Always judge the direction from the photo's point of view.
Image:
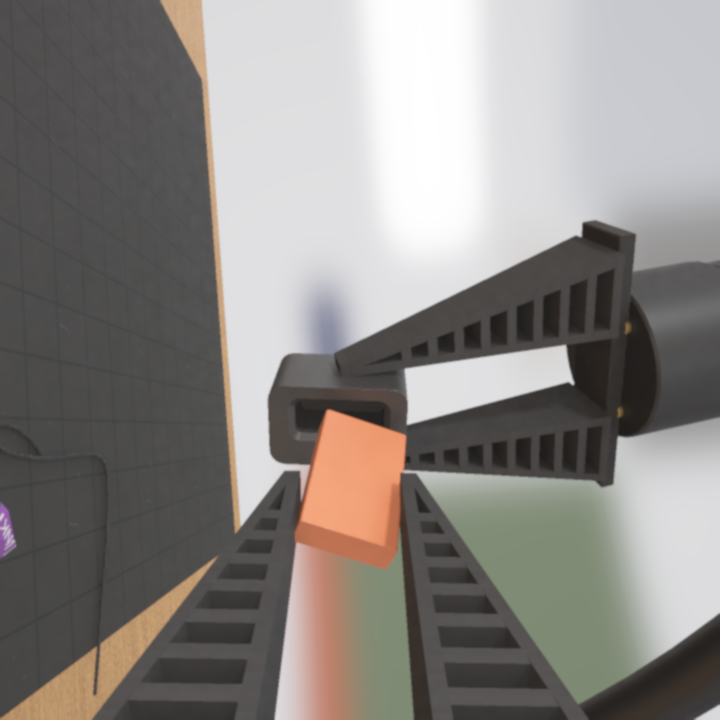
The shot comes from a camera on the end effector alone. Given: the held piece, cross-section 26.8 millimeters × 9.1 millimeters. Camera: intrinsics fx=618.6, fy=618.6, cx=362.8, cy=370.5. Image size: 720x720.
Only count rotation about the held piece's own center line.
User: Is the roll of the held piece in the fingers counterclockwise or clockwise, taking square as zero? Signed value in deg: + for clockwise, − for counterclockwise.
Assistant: +17
